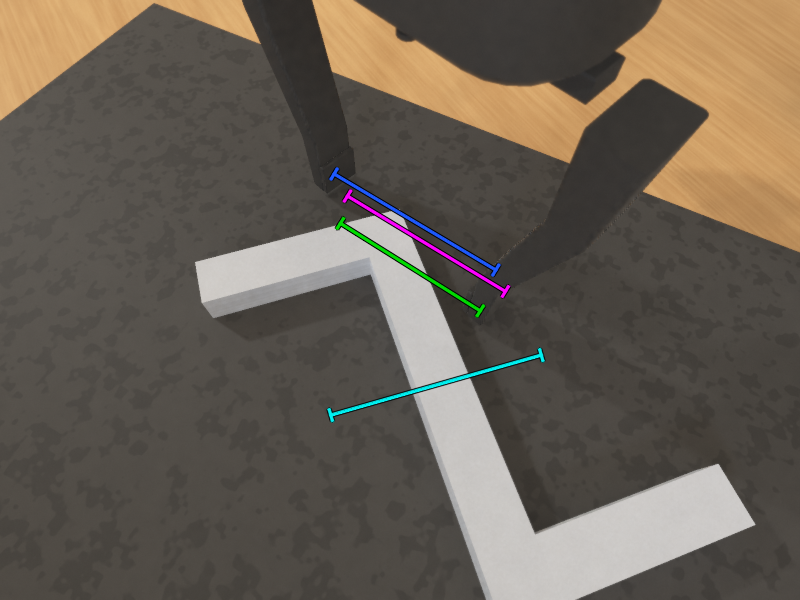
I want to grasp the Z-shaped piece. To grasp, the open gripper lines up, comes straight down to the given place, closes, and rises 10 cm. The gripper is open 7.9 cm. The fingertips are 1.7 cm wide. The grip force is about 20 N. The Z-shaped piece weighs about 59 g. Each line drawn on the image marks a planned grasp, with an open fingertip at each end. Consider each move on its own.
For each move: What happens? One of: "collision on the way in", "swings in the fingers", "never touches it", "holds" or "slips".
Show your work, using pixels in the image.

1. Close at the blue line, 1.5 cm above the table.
Open fingertips: [334, 173] and [495, 270]
Way in: clear.
Between the pads: nothing. They close 0.2 cm short of it.
Answer: never touches it

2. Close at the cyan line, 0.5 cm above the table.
Open fingertips: [330, 415] and [541, 355]
Way in: clear.
The fingers overlap it by 0.8 cm from their tips.
Width at the pads: 1.8 cm
Once gripped, the pads press on it head-on.
Weight: about 59 g
Center of mass: [439, 383], 0.1 cm horizontally from the middle of where it's gripped
The pads can hold that.
Answer: holds
